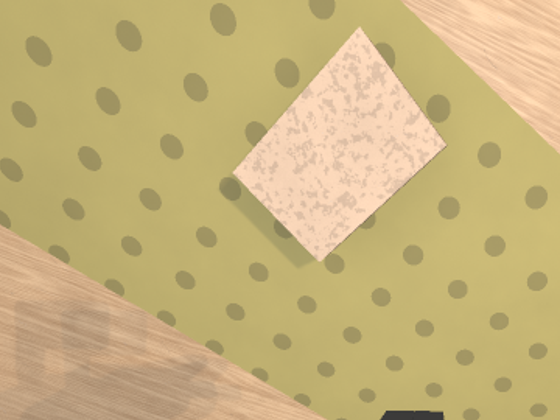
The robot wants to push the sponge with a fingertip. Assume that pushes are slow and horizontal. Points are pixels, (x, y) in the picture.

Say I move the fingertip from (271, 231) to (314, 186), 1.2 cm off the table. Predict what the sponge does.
It slides along with almost no turn.
